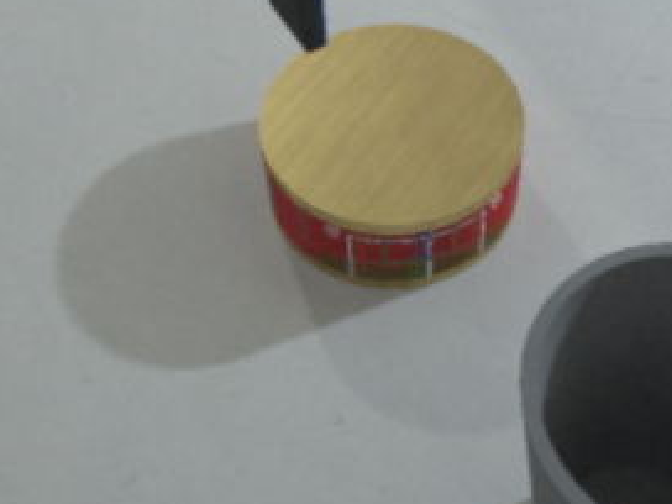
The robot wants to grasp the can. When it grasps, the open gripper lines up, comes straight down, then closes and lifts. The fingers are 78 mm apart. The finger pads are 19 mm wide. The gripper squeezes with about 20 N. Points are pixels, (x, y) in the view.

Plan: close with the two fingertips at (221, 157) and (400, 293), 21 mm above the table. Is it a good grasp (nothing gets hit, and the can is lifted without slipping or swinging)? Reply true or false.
false
